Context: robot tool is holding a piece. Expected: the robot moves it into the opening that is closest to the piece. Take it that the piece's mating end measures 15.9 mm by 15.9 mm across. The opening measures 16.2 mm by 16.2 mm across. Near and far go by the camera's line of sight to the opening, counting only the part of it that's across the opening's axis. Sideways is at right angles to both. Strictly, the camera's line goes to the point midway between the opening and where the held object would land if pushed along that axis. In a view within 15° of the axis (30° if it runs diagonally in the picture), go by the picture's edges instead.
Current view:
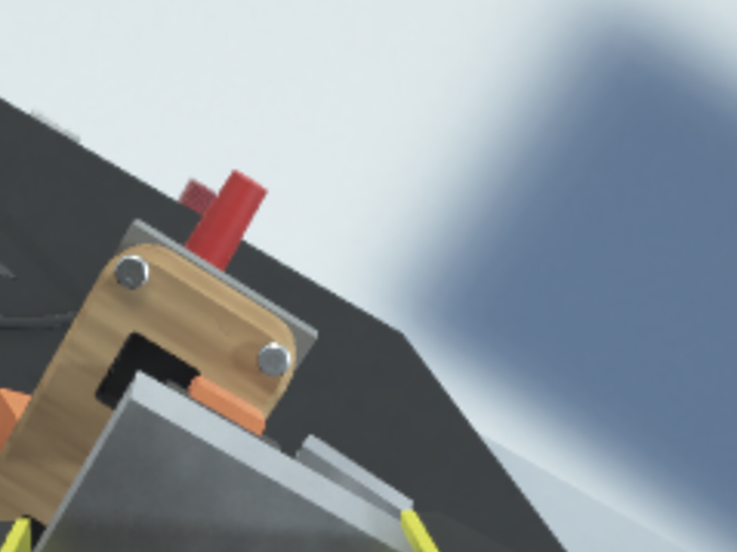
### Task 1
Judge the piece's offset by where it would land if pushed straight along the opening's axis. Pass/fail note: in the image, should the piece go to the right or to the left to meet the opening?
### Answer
To the left
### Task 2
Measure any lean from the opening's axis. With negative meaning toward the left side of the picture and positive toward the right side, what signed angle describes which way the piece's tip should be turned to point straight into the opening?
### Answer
+5°
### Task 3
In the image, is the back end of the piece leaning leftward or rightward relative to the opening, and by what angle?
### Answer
Rightward, 5°
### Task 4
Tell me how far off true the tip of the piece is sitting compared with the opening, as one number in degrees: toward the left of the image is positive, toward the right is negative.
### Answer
5°
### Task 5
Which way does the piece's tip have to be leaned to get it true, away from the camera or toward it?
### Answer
Toward
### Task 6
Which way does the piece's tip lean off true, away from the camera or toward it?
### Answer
Away
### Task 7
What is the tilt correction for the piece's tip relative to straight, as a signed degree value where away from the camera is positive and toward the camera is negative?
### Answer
-6°
